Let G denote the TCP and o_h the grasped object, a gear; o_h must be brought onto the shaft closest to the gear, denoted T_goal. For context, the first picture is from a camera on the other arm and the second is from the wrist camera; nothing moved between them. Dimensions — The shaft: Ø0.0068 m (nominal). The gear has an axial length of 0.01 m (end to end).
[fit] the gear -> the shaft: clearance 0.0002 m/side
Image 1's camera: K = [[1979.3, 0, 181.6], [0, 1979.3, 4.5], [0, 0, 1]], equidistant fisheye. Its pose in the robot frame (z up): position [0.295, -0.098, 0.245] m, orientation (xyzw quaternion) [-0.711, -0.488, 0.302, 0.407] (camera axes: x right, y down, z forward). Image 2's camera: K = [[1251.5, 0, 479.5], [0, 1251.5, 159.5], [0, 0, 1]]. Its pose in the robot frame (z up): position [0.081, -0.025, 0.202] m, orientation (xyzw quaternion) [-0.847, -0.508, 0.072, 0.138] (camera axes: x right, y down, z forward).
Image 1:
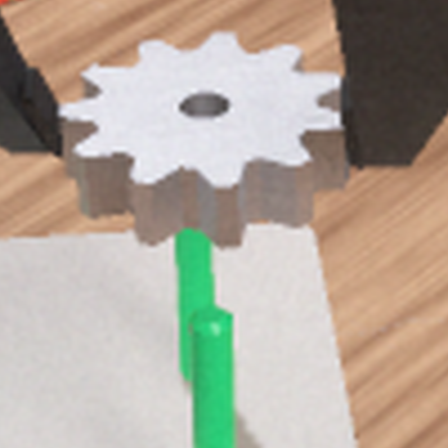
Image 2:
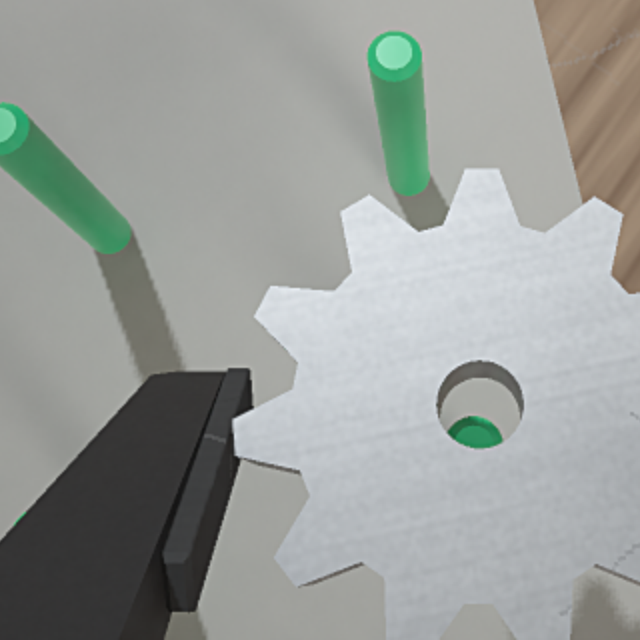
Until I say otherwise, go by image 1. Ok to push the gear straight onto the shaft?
Yes. It's lined up and straight, so push it straight on.
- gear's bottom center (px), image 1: (207, 166)
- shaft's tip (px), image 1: (210, 313)
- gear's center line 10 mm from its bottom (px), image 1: (204, 108)
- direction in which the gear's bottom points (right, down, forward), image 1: [0.05, 0.87, 0.48]
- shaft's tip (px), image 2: (473, 445)
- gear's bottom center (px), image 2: (480, 417)
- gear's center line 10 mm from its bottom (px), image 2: (480, 404)
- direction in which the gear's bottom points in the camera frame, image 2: [0.00, 0.31, 0.95]
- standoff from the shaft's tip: 27.0 mm
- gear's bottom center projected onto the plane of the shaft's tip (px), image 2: (475, 444)
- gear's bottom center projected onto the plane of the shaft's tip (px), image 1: (212, 313)

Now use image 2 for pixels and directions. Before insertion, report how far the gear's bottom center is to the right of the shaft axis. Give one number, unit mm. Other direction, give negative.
+0.2
